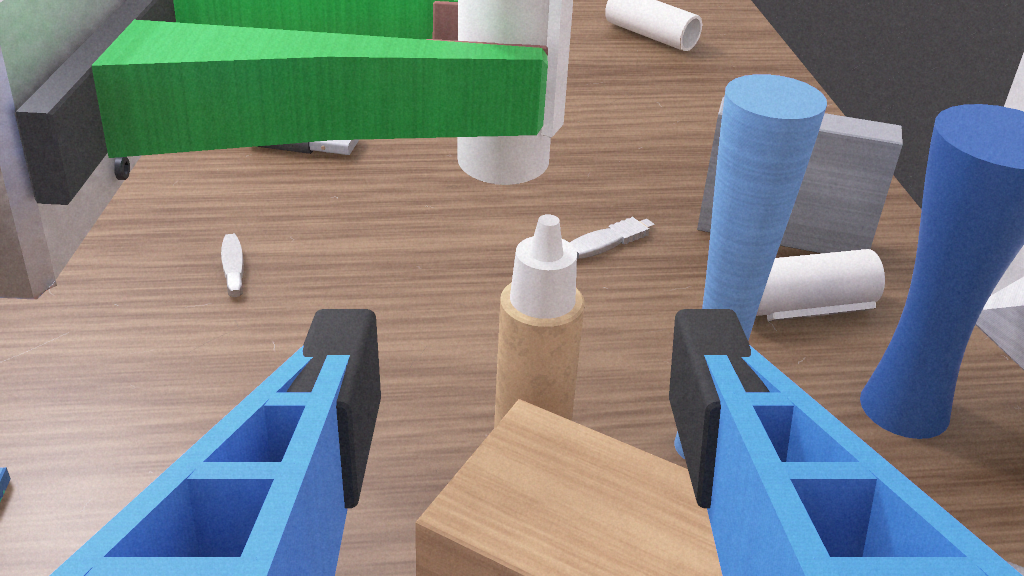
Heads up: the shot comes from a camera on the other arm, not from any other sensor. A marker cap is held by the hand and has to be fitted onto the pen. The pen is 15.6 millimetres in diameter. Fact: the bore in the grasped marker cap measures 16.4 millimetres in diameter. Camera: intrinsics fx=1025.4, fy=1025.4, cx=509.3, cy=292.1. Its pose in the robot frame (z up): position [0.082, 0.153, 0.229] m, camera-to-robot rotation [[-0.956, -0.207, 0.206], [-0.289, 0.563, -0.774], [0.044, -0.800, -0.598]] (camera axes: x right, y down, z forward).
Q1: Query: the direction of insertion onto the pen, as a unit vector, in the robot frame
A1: [0.00, 0.00, -1.00]
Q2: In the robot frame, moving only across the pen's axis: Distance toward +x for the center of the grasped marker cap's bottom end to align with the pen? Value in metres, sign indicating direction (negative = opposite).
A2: -0.012
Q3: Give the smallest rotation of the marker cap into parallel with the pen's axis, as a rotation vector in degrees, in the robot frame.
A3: [3, 0, 0]
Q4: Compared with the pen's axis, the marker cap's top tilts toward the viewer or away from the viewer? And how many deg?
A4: Toward, 3°
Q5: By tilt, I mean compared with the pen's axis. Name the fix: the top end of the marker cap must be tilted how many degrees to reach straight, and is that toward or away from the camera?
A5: 3 degrees away from the camera
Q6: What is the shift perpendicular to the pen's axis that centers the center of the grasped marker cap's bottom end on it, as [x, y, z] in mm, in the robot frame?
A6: [-11.8, 1.8, 0.0]
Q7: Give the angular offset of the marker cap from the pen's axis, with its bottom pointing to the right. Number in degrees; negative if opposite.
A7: 0
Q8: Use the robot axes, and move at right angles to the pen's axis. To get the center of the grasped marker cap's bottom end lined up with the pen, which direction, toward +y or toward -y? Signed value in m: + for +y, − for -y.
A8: 0.002
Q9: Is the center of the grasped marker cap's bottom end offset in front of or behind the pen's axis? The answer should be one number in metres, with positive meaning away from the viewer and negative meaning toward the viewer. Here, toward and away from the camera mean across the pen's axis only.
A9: 0.005
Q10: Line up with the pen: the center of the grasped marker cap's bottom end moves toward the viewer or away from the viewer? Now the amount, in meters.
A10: Toward, 0.005 m
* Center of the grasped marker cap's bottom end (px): (503, 160)
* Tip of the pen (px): (548, 220)
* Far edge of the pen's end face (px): (549, 214)
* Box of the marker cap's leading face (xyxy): [457, 136, 548, 185]
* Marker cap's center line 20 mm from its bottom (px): (506, 78)
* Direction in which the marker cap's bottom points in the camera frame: [-0.03, 0.77, 0.64]
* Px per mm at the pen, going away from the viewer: 2.4
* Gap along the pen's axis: 0.012 m
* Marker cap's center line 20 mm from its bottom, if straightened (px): (507, 76)
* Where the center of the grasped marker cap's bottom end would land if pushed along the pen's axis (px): (501, 206)
